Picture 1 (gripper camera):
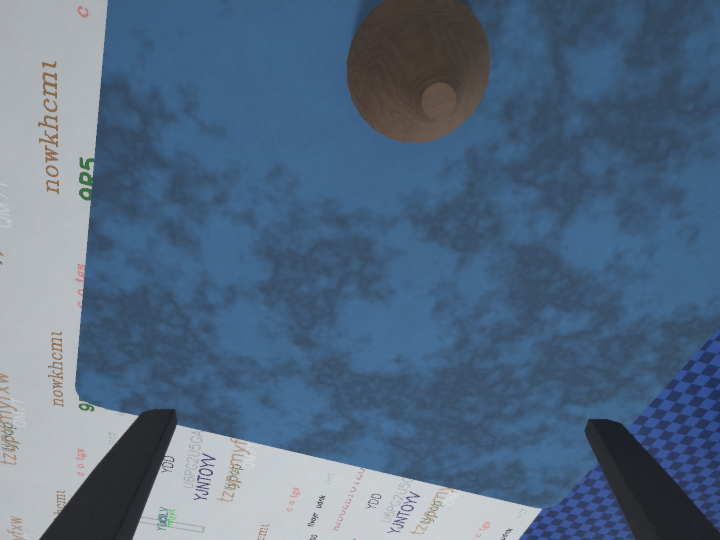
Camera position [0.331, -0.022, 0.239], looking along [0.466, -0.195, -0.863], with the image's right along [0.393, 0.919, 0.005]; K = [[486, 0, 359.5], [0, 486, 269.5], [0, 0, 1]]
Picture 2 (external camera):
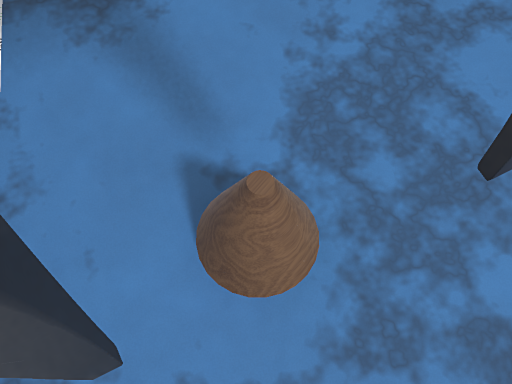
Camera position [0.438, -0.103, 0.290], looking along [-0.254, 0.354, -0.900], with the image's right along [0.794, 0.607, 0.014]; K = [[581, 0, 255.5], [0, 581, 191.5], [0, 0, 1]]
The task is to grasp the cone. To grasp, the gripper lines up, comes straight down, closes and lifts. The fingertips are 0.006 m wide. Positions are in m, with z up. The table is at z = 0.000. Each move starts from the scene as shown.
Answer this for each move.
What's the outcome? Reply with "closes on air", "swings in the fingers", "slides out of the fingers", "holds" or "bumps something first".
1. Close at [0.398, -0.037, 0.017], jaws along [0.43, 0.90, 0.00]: closes on air
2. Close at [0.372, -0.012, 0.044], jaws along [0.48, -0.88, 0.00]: holds
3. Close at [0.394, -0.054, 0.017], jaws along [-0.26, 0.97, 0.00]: bumps something first
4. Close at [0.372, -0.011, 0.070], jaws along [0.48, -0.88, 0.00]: closes on air
